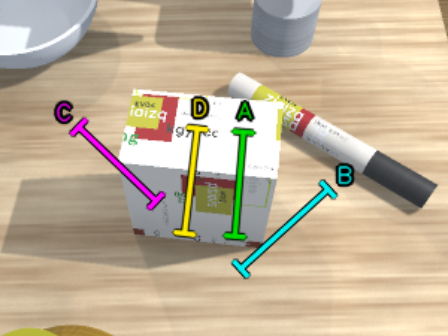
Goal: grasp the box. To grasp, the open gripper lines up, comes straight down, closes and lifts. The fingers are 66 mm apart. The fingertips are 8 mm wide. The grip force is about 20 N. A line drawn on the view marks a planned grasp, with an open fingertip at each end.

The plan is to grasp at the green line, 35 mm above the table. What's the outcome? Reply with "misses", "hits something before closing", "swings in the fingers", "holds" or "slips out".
holds
